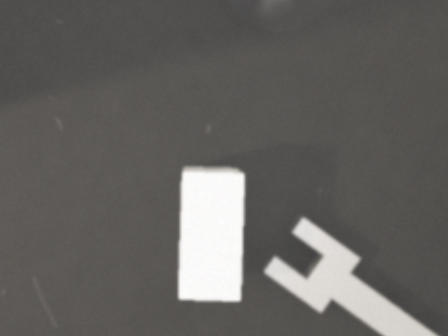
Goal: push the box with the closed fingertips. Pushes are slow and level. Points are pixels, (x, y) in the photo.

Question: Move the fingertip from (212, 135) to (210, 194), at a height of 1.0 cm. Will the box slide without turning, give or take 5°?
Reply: Yes.
